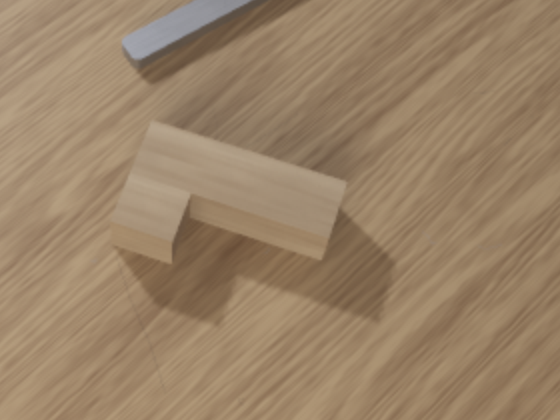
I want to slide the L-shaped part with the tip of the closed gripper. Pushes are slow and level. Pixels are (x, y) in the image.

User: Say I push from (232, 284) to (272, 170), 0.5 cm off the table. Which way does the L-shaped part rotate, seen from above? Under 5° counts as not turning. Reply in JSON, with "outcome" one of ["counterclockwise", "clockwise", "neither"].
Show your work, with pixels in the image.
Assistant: In the image, it goes mostly up.
The center of mass is at (218, 196). Projected to the push's height, it's at (217, 203).
The push's line passes right of the center of mass.
Pushing up, right of the center of mass, turns it counterclockwise.
Answer: {"outcome": "counterclockwise"}
